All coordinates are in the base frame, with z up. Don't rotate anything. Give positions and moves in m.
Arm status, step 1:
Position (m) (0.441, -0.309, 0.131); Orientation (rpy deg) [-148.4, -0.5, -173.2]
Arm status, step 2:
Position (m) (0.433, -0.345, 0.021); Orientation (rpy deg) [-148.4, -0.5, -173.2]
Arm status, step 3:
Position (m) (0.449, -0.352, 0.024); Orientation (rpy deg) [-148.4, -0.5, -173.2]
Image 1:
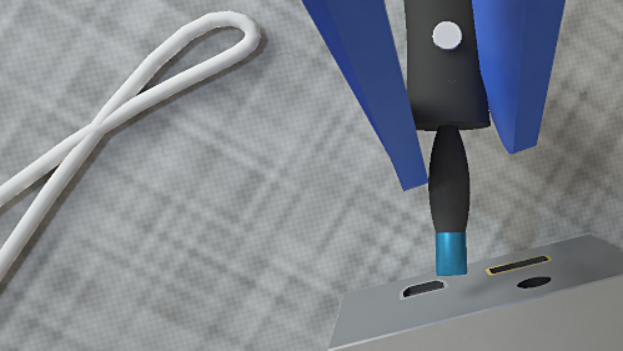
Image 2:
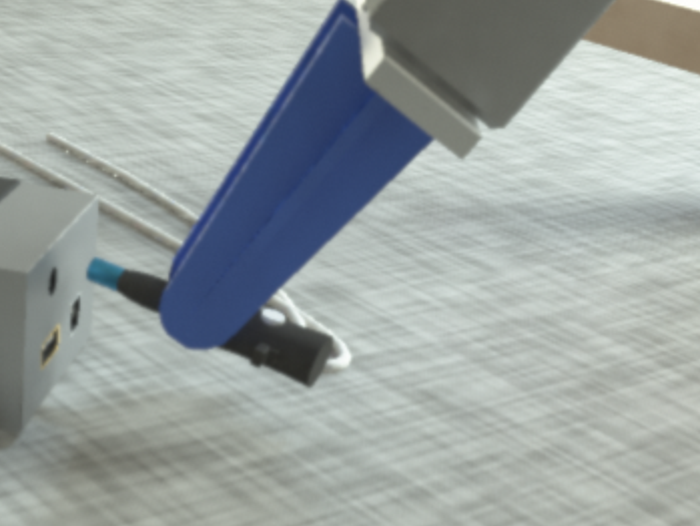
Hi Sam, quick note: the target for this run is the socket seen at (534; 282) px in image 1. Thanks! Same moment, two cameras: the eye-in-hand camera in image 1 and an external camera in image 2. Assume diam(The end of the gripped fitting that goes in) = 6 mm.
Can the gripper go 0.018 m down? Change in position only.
(0.000, 0.000, -0.018)
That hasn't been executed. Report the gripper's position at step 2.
(0.433, -0.345, 0.021)
